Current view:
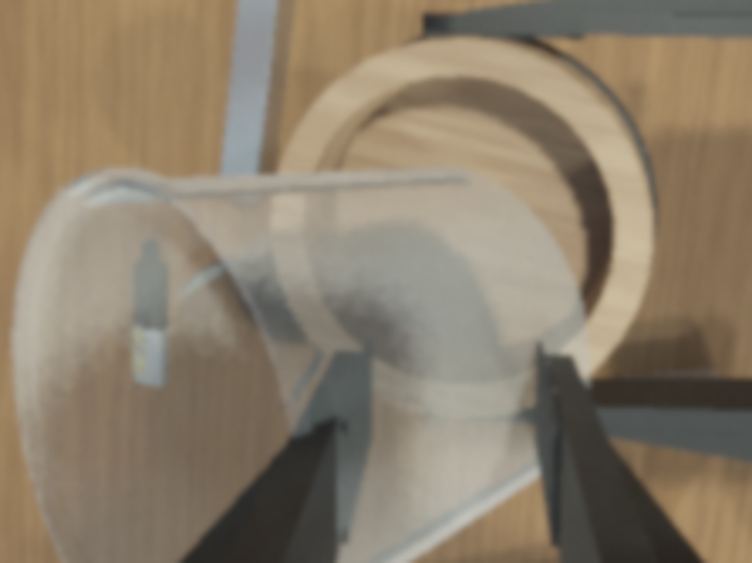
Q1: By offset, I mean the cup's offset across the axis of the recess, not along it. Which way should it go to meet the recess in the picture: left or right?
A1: Left

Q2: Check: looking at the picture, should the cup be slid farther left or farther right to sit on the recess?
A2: Farther left

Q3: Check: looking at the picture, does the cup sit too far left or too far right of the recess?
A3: Too far right

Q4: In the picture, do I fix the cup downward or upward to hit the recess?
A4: Fix it upward in the picture.

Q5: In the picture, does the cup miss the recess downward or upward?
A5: It misses downward in the picture.

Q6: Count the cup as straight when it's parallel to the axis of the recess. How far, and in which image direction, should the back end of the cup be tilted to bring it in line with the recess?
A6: 33.1° to the right

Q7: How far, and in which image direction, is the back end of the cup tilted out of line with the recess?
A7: 33.1° to the left
